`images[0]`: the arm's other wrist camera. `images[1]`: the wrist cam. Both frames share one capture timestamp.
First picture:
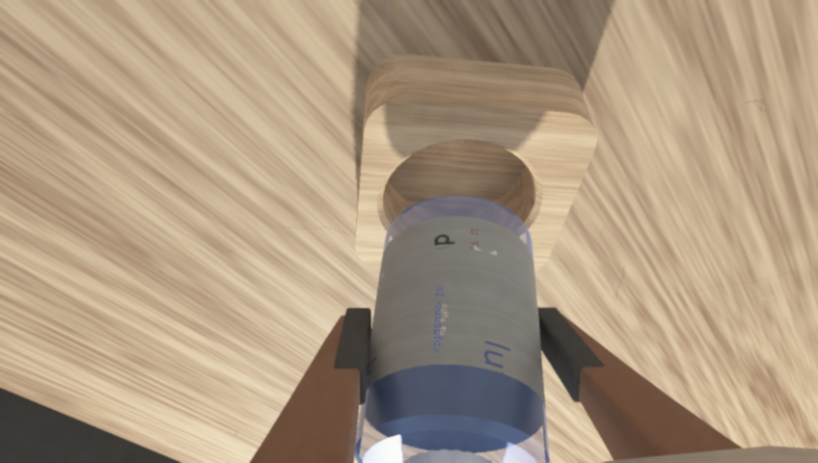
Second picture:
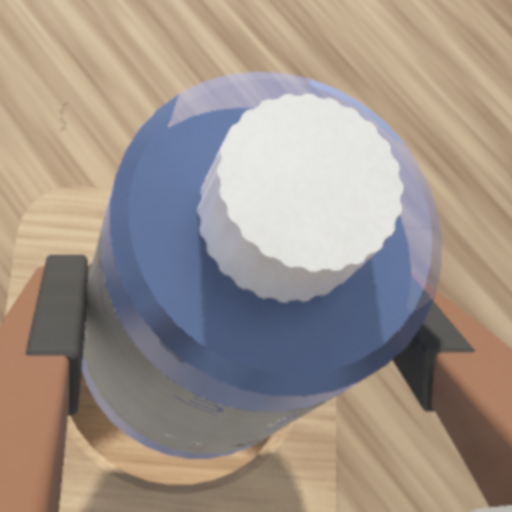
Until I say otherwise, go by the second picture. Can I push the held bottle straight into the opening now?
Not yet. Swing the held bottle's rear end 5.7° left, pivoting on its leading end. Then guide it straight in.
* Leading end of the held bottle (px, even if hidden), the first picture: [458, 243]
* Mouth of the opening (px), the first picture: [459, 205]
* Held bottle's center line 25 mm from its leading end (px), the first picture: [455, 319]
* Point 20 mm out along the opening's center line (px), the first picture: [465, 257]
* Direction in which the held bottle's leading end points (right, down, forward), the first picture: [0.07, -0.72, 0.69]
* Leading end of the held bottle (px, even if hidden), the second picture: [193, 338]
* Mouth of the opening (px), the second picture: [178, 355]
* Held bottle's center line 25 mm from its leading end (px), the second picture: [221, 300]
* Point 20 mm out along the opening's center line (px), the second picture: [185, 329]
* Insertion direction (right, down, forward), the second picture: [-0.04, 0.42, 0.91]
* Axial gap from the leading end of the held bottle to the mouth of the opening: 1.54 cm
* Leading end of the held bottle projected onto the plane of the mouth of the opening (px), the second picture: [187, 357]
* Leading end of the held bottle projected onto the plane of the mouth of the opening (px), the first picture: [454, 203]
